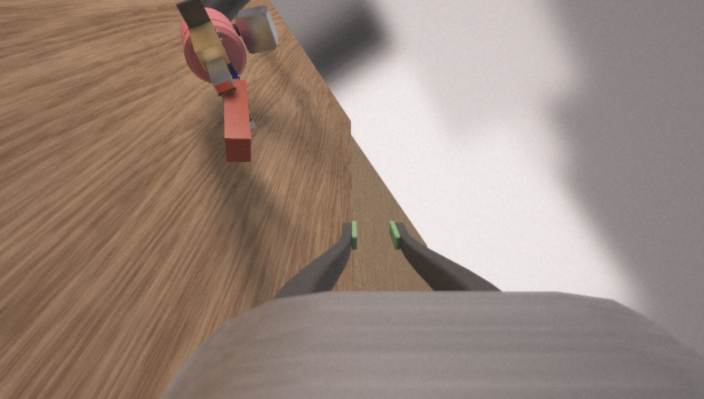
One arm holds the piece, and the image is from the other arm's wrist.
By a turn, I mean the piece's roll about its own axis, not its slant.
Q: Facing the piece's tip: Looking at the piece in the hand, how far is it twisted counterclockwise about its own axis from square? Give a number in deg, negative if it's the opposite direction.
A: -23

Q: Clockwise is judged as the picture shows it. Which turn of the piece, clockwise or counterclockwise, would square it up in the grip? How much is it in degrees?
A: 23° counterclockwise

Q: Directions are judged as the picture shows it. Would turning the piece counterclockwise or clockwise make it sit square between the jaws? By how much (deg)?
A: 23° counterclockwise
